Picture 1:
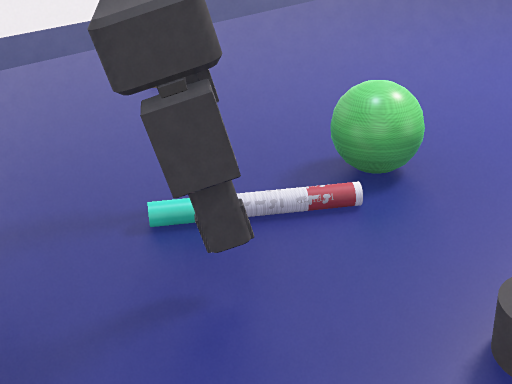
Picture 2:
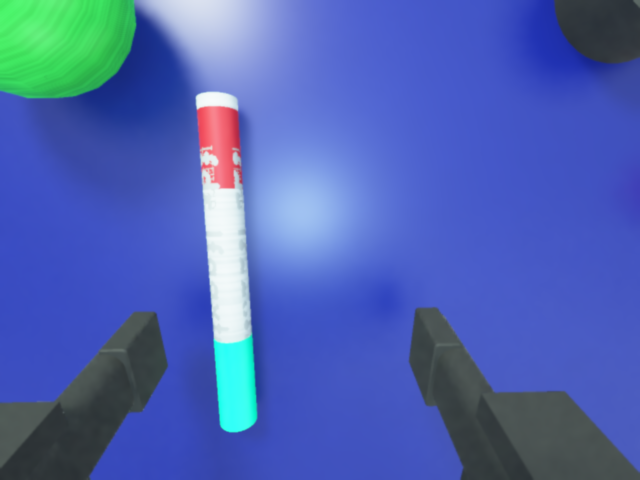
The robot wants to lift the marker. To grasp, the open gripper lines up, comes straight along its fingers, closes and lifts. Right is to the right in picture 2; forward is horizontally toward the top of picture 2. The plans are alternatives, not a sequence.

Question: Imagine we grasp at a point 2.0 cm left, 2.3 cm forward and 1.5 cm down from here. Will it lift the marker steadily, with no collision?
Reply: Yes.

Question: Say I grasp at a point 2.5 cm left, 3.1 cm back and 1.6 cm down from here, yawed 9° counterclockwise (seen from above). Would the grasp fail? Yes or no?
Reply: No

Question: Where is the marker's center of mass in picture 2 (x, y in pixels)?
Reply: (228, 269)
